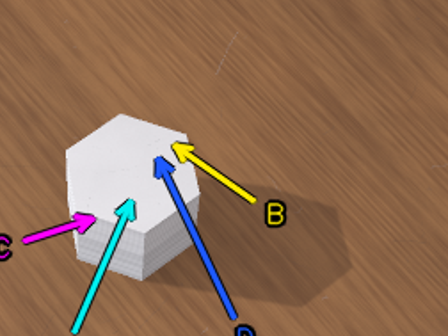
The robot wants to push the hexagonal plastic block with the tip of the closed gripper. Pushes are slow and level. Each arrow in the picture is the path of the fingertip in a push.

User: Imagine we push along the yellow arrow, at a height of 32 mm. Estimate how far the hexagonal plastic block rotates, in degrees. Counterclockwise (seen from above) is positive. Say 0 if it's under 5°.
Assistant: 21
